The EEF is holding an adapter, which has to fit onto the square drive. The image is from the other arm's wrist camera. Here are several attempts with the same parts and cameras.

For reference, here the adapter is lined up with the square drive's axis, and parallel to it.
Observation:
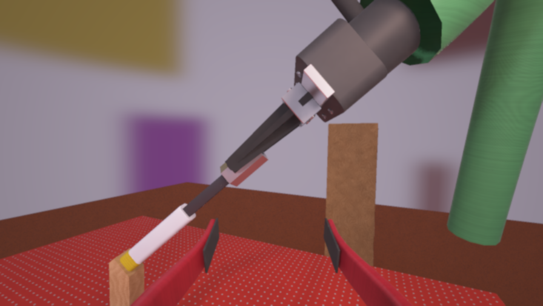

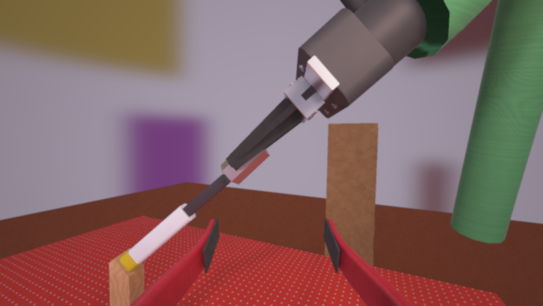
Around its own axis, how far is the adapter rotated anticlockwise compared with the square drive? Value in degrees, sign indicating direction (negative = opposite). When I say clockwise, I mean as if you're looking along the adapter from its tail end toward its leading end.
0

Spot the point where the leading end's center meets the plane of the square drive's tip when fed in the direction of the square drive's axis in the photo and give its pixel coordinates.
(224, 179)

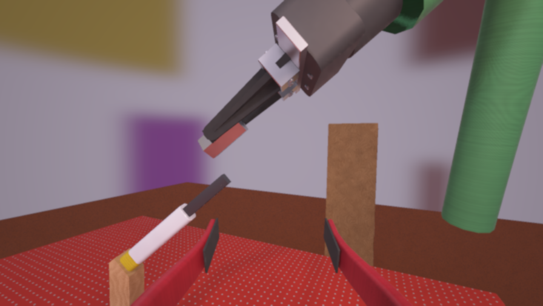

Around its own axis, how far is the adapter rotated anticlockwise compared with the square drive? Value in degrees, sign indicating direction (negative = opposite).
-24

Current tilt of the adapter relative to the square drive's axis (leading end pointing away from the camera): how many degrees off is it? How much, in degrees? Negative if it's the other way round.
4

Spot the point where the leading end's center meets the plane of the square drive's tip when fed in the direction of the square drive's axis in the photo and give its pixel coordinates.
(202, 153)

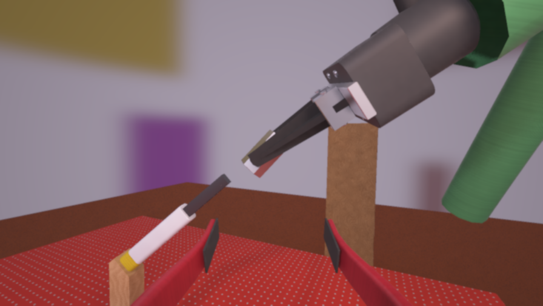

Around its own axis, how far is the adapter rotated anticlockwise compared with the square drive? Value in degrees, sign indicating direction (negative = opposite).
-4

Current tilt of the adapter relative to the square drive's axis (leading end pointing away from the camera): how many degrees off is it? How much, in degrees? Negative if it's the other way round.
-6

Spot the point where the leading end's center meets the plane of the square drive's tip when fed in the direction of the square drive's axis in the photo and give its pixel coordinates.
(232, 184)

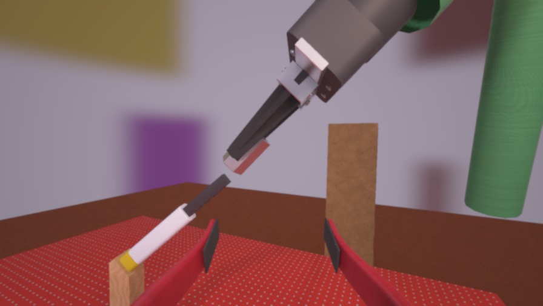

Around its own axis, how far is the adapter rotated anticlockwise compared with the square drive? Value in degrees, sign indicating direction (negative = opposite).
-2

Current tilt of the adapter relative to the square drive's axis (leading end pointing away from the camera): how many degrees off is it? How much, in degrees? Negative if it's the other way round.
2

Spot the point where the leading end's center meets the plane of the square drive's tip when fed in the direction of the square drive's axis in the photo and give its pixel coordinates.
(222, 173)
